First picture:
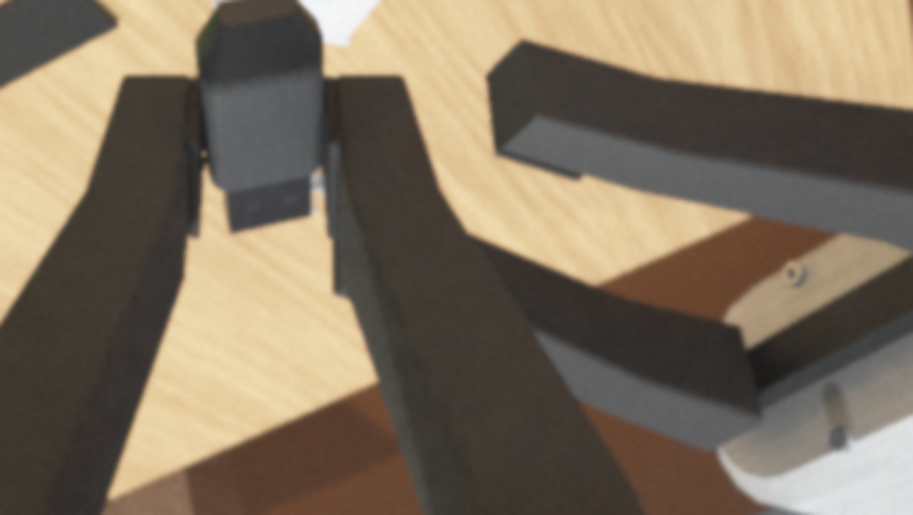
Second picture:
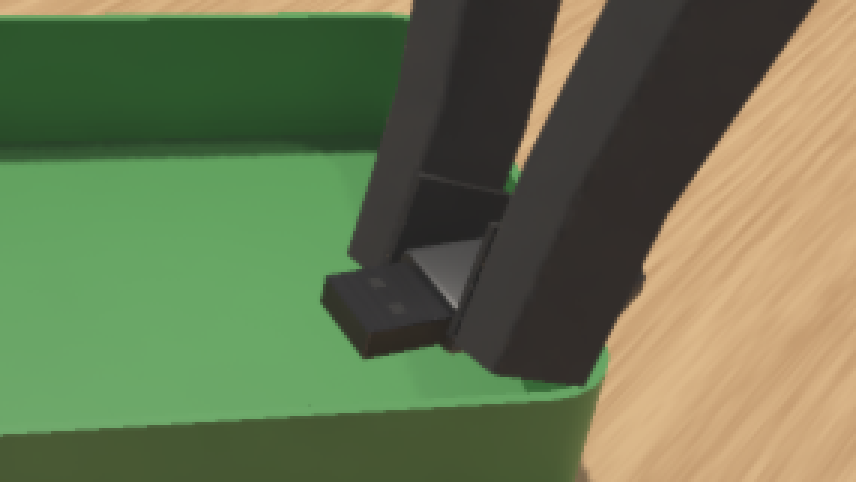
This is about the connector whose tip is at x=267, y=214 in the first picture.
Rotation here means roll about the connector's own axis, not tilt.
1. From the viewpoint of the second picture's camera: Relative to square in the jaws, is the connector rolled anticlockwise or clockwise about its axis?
clockwise
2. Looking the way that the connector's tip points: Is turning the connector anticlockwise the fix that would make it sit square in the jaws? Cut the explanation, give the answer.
no
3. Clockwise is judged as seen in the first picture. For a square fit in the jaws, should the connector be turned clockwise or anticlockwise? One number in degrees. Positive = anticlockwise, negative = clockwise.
-13
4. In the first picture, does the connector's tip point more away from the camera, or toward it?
away
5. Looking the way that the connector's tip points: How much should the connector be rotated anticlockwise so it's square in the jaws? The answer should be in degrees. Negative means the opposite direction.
-13
